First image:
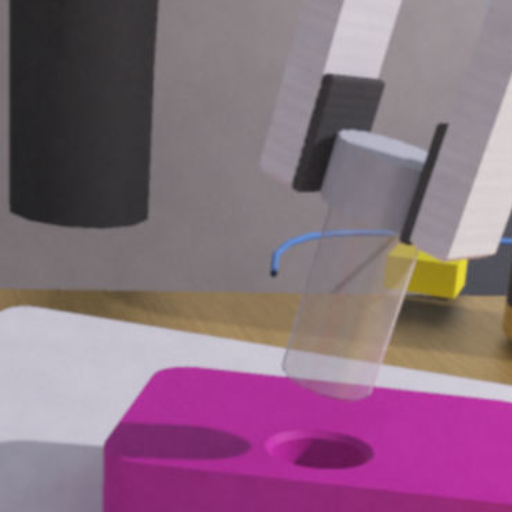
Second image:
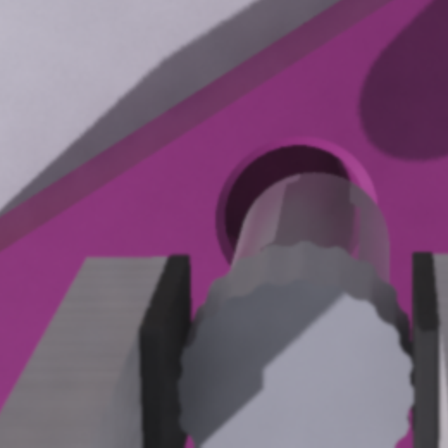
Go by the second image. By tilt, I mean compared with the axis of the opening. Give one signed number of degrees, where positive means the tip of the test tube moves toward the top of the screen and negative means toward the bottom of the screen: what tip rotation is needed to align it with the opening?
-4
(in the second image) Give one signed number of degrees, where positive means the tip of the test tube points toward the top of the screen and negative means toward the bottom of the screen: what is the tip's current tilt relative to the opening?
4
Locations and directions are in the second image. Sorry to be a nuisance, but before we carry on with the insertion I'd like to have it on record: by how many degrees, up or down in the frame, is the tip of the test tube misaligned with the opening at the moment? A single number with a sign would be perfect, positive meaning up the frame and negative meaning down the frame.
+4°
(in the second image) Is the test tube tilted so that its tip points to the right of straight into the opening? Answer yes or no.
yes
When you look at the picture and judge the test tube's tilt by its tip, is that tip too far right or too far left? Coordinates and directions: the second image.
The tip is too far right.
